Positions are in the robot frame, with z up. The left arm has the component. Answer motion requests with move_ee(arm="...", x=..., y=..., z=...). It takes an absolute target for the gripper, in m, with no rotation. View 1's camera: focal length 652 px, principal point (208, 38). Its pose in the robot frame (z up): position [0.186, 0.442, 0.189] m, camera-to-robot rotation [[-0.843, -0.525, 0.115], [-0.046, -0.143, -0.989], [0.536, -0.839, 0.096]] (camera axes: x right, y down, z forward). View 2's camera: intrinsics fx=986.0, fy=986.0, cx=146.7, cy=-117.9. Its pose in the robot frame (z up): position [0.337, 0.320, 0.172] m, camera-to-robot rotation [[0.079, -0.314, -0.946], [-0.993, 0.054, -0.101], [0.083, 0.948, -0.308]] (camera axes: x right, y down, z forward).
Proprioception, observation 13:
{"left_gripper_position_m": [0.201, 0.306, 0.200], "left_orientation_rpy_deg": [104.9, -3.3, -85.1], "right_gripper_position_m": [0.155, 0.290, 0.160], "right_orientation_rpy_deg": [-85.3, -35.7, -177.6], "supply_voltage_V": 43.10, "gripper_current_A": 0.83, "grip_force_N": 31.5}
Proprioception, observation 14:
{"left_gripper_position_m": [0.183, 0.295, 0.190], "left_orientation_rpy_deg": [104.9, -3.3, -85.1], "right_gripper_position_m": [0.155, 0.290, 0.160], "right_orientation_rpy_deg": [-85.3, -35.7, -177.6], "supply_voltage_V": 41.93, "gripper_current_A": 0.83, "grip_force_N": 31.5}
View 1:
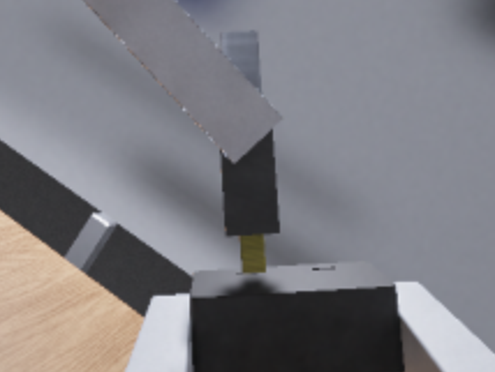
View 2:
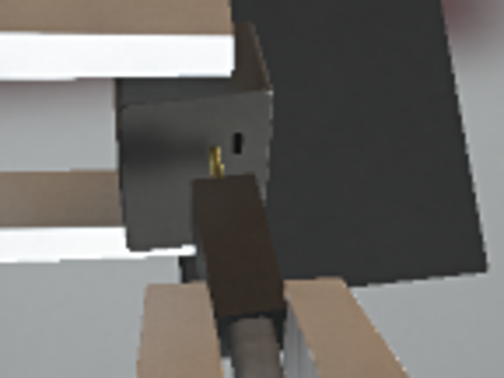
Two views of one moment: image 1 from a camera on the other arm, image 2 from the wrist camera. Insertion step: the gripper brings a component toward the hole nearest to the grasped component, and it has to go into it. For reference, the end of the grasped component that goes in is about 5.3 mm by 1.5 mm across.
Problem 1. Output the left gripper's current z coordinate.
0.190 m
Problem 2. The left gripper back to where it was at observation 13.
move_ee(arm="left", x=0.201, y=0.306, z=0.200)
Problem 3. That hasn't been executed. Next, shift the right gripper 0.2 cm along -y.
move_ee(arm="right", x=0.155, y=0.288, z=0.160)
